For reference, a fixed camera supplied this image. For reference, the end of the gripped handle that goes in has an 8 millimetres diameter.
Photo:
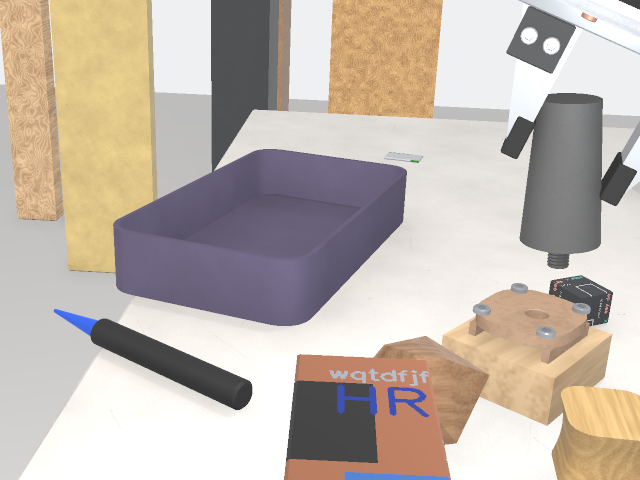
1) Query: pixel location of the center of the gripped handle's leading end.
[557, 265]
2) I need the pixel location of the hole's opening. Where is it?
[536, 314]
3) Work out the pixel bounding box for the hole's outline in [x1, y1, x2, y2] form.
[525, 309, 548, 319]
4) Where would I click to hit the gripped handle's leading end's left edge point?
[547, 264]
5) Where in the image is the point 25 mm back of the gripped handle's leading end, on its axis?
[562, 201]
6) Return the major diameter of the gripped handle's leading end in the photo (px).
21
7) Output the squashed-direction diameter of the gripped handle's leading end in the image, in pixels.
7
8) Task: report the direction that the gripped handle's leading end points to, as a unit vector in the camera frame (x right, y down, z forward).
[0.03, 0.94, 0.34]
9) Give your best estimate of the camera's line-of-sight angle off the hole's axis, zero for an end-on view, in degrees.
66
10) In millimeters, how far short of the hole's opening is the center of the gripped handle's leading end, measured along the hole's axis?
22.5 mm
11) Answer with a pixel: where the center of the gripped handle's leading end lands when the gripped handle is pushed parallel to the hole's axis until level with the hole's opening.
[549, 320]
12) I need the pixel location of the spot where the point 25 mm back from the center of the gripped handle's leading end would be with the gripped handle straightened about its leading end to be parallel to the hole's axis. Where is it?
[567, 201]
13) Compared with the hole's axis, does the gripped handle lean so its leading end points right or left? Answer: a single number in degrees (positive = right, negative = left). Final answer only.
4
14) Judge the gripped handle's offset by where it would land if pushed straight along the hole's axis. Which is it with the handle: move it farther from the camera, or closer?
Move it farther from the camera, 3.7 mm.
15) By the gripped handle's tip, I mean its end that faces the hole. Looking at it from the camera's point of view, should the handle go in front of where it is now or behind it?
behind
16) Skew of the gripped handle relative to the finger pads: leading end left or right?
right
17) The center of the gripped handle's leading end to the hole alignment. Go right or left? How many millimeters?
5.0 mm left
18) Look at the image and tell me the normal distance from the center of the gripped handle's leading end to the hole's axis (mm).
6.2
